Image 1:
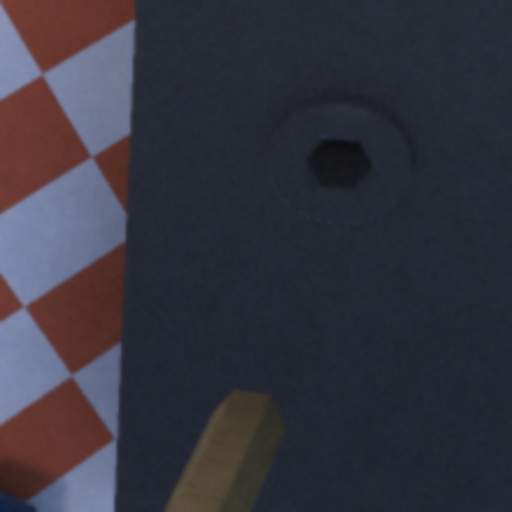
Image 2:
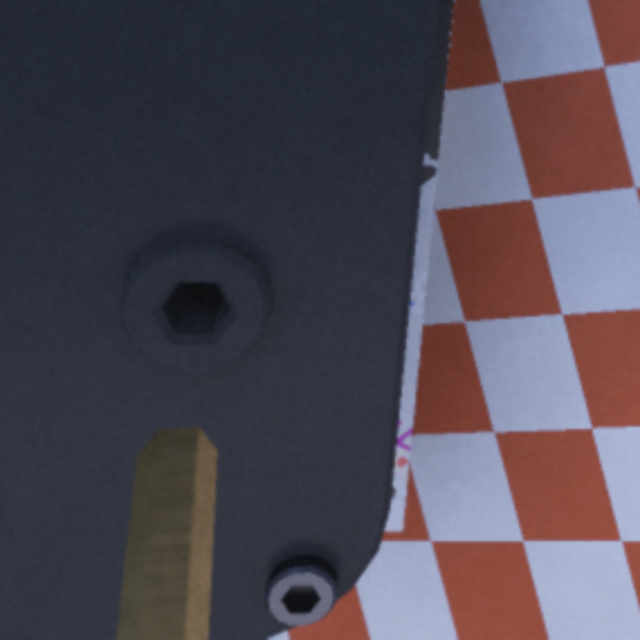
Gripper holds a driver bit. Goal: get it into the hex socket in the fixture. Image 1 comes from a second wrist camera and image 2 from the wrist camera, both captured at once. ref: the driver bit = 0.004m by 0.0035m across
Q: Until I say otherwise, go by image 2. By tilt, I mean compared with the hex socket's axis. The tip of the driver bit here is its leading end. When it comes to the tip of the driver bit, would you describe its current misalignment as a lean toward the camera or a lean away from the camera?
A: Toward

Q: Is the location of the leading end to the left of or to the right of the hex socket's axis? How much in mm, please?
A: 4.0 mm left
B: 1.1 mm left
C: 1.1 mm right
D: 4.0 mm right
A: C

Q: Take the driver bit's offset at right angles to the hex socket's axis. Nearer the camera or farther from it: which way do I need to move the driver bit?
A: Farther from it.

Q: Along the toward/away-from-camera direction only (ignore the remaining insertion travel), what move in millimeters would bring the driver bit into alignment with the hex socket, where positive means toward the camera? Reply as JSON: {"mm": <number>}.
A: {"mm": -2.8}

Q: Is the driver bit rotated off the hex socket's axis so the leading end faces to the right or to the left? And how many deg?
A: 8 degrees left
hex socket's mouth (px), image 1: x=338, y=168
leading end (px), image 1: x=251, y=417
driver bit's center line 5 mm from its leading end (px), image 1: x=220, y=483
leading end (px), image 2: x=177, y=450
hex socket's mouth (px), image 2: x=195, y=312
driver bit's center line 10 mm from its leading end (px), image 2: x=165, y=605
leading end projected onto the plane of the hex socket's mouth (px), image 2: x=224, y=276
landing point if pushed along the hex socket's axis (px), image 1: x=309, y=199
